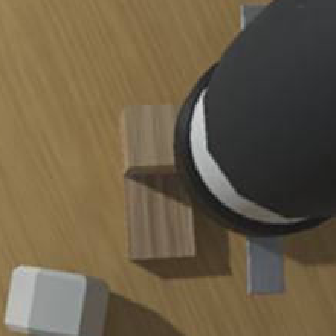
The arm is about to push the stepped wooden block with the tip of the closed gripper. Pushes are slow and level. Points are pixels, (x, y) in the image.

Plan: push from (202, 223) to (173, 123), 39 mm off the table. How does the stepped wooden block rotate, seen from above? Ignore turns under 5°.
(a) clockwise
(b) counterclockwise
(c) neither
b
